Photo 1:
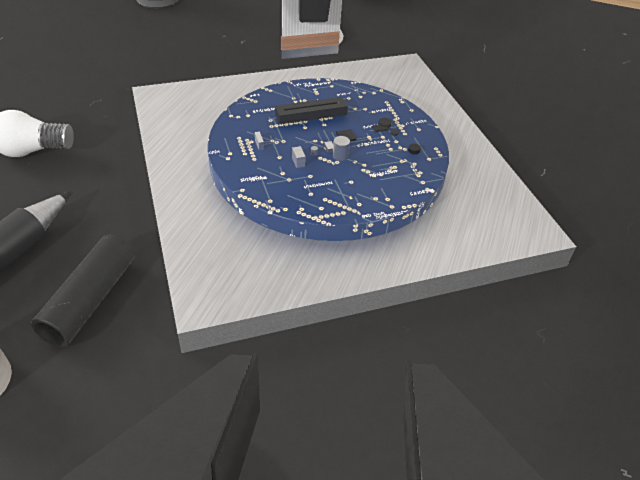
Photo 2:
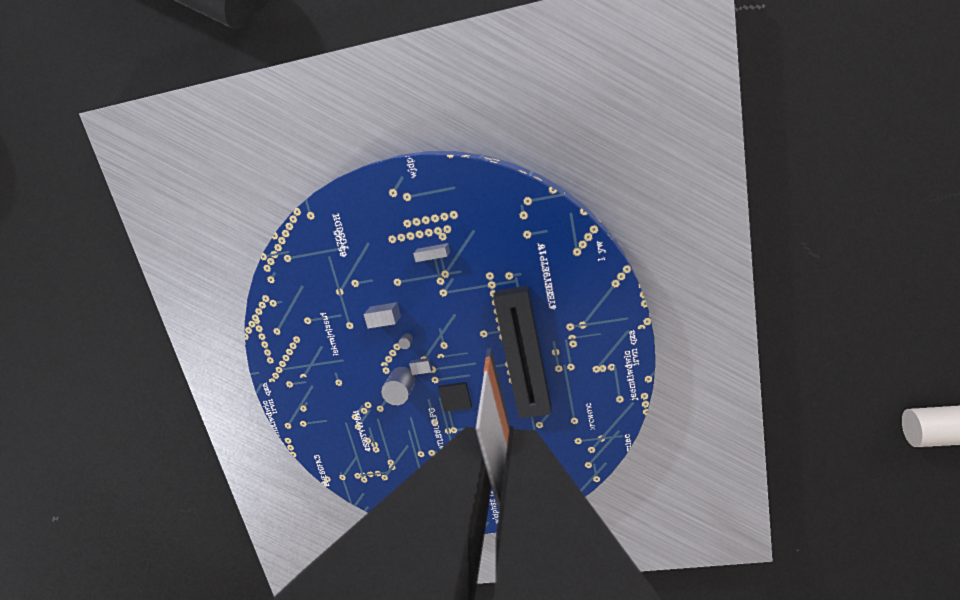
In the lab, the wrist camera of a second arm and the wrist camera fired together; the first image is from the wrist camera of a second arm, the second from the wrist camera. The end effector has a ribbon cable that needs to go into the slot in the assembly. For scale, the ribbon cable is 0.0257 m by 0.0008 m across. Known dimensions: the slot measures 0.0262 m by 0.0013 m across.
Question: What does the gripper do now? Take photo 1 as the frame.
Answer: Swing the ribbon cable's back end 3° nearer to the camera, pivoting on its leading end. Move the ribbon cable 1.6 mm to the right and 2.5 mm further from the camera. Then push it straight in.

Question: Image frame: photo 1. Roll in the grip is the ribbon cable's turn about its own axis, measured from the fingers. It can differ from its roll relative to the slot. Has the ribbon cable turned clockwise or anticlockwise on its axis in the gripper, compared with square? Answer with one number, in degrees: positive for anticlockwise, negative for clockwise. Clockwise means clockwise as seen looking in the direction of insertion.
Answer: 13
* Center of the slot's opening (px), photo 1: [311, 105]
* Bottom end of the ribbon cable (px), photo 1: [310, 55]
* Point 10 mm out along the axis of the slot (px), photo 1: [312, 87]
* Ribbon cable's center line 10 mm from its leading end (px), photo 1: [311, 33]
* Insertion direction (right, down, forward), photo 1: [-0.05, 0.71, 0.71]
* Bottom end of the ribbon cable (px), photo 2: [503, 404]
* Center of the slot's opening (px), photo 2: [522, 357]
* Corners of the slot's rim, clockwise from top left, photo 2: [510, 308], [515, 307], [535, 403], [529, 404]
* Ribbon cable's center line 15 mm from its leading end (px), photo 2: [500, 446]
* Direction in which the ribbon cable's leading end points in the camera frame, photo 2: [0.06, -0.35, 0.93]
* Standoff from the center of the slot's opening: 27.1 mm
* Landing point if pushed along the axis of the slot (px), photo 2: [513, 350]
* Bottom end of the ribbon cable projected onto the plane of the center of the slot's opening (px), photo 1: [308, 108]

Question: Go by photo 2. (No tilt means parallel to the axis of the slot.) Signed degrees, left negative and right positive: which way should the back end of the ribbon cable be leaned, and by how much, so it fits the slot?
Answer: -3°
